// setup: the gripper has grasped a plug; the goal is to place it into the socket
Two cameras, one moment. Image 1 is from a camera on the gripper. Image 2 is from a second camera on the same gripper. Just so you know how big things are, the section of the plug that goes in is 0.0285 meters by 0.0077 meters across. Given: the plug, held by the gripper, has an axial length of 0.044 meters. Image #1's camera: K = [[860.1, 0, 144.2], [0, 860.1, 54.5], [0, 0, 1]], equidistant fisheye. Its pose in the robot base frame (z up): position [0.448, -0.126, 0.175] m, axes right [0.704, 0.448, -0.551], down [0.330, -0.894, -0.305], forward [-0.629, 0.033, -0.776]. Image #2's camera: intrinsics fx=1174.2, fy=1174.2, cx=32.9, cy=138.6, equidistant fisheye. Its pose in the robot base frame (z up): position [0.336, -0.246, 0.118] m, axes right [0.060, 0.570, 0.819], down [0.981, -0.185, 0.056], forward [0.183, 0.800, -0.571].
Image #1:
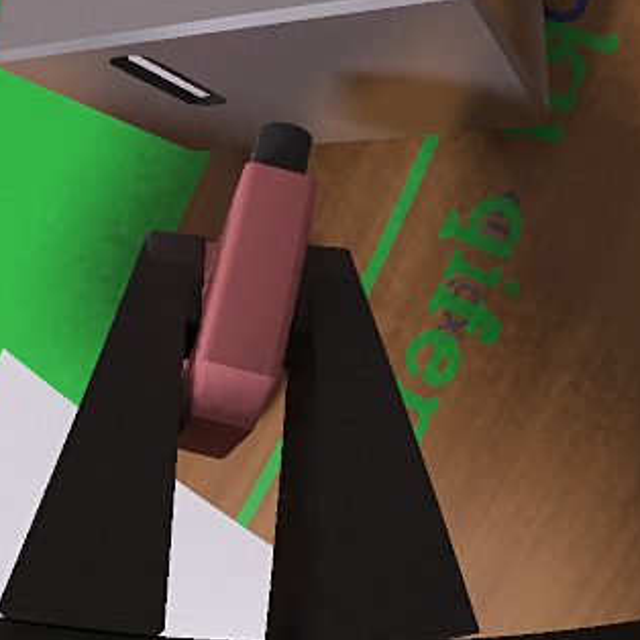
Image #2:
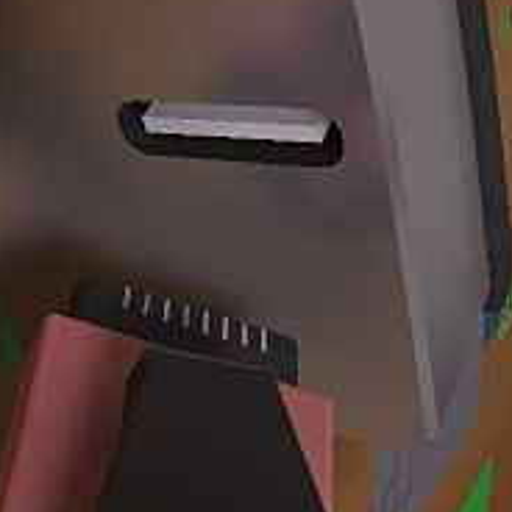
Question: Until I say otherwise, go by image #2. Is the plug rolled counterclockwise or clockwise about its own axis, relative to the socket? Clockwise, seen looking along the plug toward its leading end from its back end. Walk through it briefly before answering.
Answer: Across its leading end, its midline runs from [73, 291] to [293, 359]
Matched to the socket, that would run from [73, 339] to [302, 311]
So it's rolled about 34° clockwise
=> clockwise

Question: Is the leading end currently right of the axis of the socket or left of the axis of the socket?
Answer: right

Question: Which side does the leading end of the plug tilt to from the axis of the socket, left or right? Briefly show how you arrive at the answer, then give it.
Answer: Leading end at [185, 326]
10 mm back along its center line: [179, 389]
If it were straight, that would be at [150, 387]
The difference has a component of 25.0 px right
At about 8.71 px/mm, that's 25.0 / 8.71 = 2.9 mm
Its back end leans asin(2.9 / 10) = 17° that way, so its leading end points left
=> left

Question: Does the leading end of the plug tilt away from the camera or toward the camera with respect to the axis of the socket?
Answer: away

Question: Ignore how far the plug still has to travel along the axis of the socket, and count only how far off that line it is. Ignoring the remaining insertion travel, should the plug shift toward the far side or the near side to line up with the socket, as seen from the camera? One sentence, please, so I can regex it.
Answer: It should shift toward the near side.
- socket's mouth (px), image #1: [171, 82]
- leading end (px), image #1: [272, 168]
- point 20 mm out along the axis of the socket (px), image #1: [162, 200]
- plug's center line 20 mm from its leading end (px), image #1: [246, 285]
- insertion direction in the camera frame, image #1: [0.08, -0.95, 0.31]
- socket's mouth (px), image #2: [226, 133]
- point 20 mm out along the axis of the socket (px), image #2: [155, 247]
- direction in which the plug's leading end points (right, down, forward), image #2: [0.17, -0.60, 0.79]
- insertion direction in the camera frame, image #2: [0.48, -0.61, 0.63]
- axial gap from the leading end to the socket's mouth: 14.9 mm
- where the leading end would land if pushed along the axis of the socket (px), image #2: [232, 244]
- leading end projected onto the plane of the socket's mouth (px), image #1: [276, 78]

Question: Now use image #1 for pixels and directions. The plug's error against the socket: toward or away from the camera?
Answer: Toward

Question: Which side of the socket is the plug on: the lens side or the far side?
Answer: the lens side
